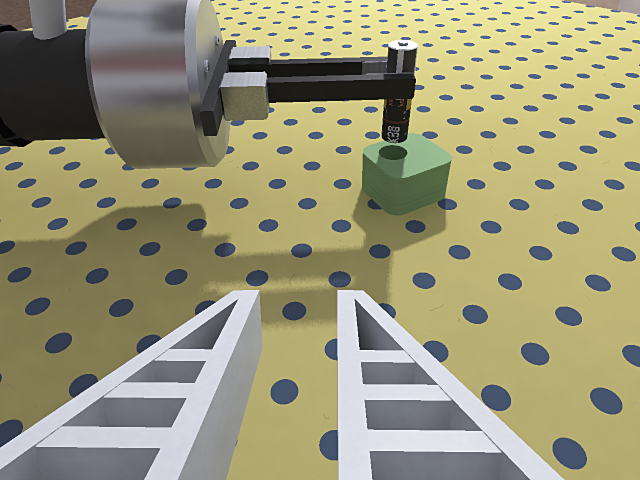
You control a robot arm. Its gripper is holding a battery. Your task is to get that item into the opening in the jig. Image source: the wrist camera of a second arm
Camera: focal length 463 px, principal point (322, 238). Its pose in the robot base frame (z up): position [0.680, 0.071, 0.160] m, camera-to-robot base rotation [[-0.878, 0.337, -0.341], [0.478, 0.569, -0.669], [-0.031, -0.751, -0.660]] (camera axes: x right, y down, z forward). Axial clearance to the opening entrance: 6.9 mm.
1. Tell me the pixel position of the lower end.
(394, 137)

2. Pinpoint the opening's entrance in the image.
(393, 152)

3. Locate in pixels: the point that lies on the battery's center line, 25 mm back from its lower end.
(398, 94)

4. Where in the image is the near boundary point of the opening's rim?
(392, 159)

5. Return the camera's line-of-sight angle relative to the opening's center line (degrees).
59

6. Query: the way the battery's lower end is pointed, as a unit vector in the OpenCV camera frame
[0.02, 0.75, 0.66]

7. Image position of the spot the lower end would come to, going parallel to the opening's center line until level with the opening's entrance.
(393, 148)

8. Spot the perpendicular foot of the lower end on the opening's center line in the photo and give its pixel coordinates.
(393, 141)

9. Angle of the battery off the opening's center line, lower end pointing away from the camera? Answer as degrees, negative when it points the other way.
0

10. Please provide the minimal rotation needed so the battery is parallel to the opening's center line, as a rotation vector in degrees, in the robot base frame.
[1, 1, 0]

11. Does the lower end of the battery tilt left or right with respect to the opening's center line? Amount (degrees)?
1° left

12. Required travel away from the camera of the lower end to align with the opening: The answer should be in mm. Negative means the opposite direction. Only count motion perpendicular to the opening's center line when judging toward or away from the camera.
-4.6

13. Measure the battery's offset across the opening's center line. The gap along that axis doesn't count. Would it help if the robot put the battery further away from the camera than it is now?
No

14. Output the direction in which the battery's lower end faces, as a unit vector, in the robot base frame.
[0.01, -0.01, -1.00]

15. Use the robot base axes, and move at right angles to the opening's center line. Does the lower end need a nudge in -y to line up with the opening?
no
